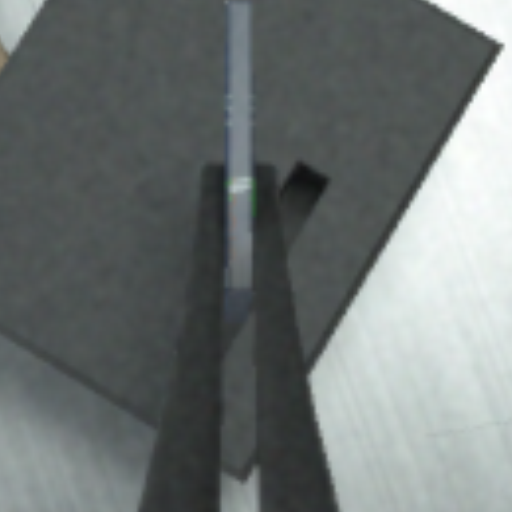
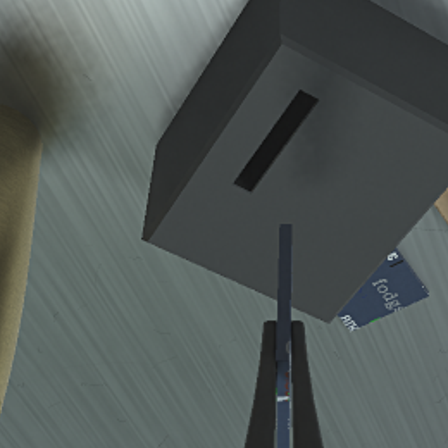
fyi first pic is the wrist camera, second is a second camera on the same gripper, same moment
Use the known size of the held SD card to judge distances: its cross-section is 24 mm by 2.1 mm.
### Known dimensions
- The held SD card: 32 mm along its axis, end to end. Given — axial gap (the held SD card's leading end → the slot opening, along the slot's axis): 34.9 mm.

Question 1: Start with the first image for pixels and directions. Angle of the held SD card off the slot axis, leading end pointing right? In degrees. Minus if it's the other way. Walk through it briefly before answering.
Leading end at [234, 197]
30 mm back along its center line: [239, 147]
If it were straight, that would be at [235, 160]
The difference has a component of 4.5 px right
At about 12.16 px/mm, that's 4.5 / 12.16 = 0.4 mm
Its tail end leans asin(0.4 / 30) = 1° that way, so its leading end points left
Answer: -1
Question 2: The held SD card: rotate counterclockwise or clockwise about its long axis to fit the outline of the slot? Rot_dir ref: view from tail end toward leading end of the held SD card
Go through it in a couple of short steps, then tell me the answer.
Across its leading end, its midline runs from [223, 197] to [245, 197]
Matched to the slot, that would run from [225, 192] to [244, 203]
So it's rolled about 31° counterclockwise
Answer: Clockwise
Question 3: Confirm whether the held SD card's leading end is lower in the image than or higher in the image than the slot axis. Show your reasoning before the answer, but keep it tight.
Leading end at [234, 197], slot at [255, 269]
Gap along the axis ≈ 34.9 mm
Pushed straight in, it lands at [234, 230]
Its miss has a component of 39.1 px up in the image
Scale that way ≈ 8.91 px/mm
Offset = 39.1 / 8.91 = 4.4 mm
Answer: Higher
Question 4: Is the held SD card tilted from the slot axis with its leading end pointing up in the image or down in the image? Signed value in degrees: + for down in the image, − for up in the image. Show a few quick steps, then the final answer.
Leading end at [234, 197]
30 mm back along its center line: [239, 147]
If it were straight, that would be at [235, 160]
The difference has a component of 12.3 px up in the image
At about 12.07 px/mm, that's 12.3 / 12.07 = 1.0 mm
Its tail end leans asin(1.0 / 30) = 2° that way, so its leading end points down in the image
Answer: +2
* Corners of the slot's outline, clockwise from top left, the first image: [299, 160], [330, 179], [210, 379], [179, 359]
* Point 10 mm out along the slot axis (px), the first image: [256, 262]
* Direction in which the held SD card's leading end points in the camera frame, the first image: [-0.02, 0.19, 0.98]
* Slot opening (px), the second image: [274, 143]
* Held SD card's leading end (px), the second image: [285, 274]
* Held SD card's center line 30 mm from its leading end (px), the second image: [283, 403]
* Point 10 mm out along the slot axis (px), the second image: [273, 172]
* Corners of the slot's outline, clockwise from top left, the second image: [299, 90], [317, 100], [250, 192], [233, 184]
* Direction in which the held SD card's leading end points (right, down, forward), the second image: [0.02, -0.68, 0.73]
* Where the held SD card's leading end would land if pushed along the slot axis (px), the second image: [286, 161]
